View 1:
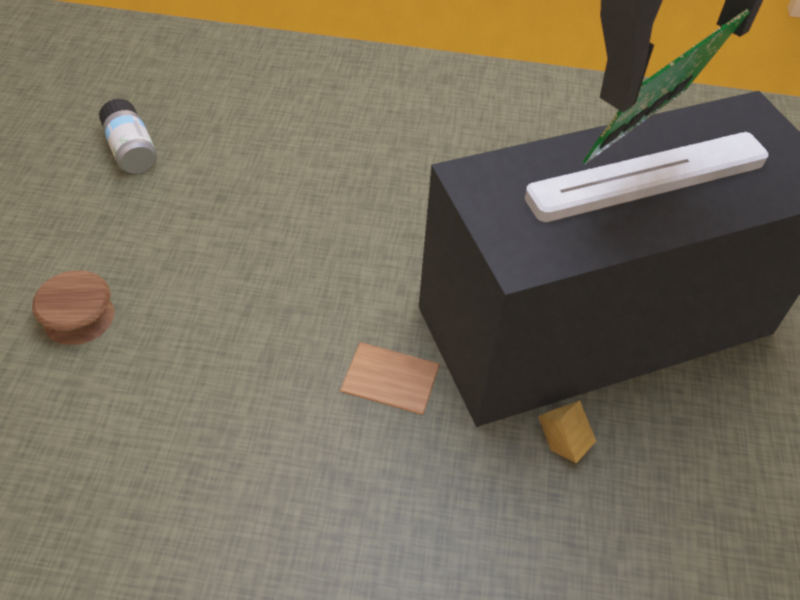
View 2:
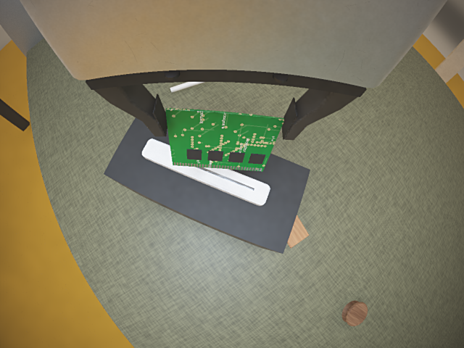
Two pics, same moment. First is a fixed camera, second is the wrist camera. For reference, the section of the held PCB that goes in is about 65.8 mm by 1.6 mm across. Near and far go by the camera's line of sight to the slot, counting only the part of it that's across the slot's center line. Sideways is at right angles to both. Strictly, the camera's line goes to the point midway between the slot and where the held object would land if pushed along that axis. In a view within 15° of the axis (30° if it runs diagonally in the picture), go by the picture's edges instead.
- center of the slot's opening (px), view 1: (625, 175)
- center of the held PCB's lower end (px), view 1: (635, 125)
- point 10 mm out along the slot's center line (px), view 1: (631, 158)
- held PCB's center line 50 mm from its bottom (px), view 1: (693, 49)
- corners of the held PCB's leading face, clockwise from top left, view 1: (583, 160), (681, 89), (683, 92), (586, 162)
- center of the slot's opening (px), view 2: (217, 174)
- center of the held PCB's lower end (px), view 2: (218, 167)
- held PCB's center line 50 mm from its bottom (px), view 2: (226, 114)
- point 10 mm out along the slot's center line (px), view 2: (217, 171)
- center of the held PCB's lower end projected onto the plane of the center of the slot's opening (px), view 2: (218, 178)
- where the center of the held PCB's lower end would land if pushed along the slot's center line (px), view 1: (619, 173)
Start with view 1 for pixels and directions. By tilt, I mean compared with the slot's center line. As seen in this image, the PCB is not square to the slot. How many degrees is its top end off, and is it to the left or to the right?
13 degrees, to the right
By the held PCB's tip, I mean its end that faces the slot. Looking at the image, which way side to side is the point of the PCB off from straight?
Left
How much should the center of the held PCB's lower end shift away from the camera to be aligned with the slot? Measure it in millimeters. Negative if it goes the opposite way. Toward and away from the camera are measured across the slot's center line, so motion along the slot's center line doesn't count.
-0.4
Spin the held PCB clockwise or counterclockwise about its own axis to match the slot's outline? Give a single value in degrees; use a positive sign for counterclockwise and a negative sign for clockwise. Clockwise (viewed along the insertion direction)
-21
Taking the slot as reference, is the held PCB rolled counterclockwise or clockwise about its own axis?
counterclockwise
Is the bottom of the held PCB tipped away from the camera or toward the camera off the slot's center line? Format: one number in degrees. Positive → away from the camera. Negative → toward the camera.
13
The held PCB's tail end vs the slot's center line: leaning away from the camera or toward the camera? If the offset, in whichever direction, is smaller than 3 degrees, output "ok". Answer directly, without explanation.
toward
